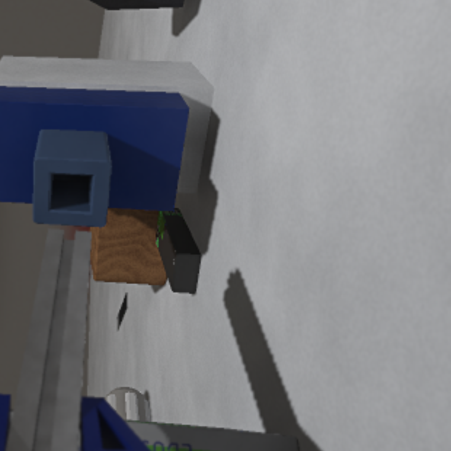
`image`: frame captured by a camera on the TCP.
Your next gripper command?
Swing the grasped beam's back end 4° to the right and 5° toward the viewer, pivoting on its tip. Then slide it straight in.
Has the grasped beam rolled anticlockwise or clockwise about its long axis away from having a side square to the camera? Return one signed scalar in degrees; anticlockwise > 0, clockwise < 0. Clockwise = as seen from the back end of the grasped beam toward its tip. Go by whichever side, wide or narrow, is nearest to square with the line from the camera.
4
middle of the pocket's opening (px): (70, 193)
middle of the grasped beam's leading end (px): (69, 247)
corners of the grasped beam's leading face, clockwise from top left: (48, 228), (91, 232), (89, 265), (48, 261)
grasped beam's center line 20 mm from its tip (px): (61, 311)
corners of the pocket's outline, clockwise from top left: (50, 174), (92, 176), (90, 212), (49, 210)
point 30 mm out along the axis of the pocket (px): (69, 255)
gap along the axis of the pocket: 26.2 mm
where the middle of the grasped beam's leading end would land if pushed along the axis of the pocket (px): (70, 194)
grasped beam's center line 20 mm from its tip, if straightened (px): (68, 304)
